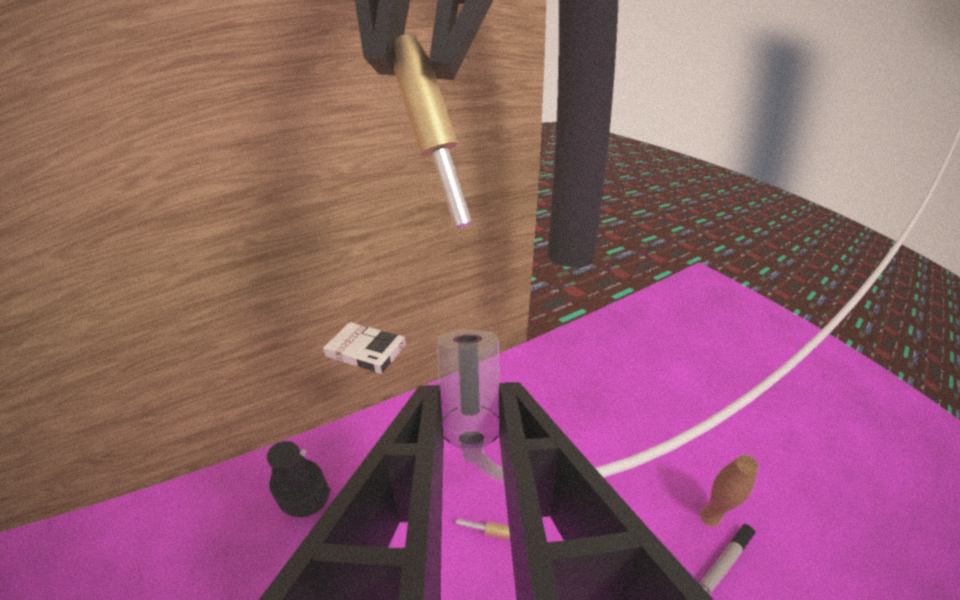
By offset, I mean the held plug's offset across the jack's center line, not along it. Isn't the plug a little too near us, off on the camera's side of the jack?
No
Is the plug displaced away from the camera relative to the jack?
Yes
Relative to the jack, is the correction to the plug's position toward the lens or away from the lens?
Toward the lens
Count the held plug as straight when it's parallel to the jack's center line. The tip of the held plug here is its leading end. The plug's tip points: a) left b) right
b
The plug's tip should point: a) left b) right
a
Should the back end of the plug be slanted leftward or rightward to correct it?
It should be slanted rightward.
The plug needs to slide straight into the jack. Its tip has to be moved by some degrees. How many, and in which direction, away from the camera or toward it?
5.9 degrees, away from the camera.
